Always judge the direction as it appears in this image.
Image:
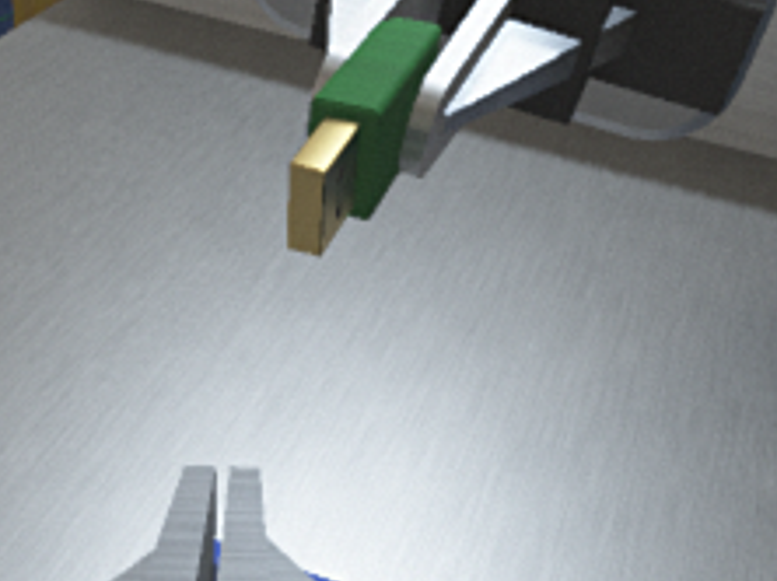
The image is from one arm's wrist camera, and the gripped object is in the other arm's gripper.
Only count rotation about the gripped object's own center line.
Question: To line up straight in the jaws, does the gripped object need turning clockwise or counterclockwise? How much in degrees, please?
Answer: clockwise, 7°

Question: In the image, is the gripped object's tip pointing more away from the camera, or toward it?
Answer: toward
